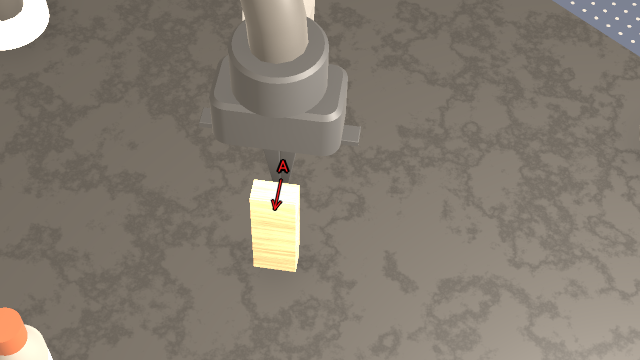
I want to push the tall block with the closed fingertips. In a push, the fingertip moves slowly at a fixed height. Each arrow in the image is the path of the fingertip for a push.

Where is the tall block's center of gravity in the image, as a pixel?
(275, 227)

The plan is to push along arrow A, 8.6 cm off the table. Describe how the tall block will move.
It starts to tip over.
